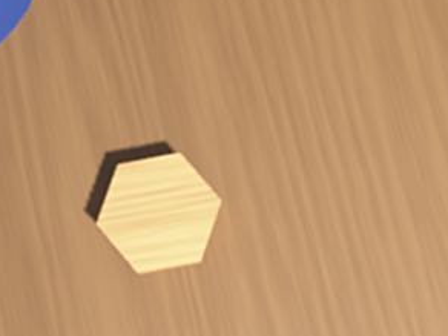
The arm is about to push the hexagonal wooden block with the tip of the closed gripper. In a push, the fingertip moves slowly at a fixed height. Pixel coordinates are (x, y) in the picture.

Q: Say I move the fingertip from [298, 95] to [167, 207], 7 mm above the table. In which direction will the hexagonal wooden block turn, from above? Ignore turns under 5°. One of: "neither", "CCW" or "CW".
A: neither
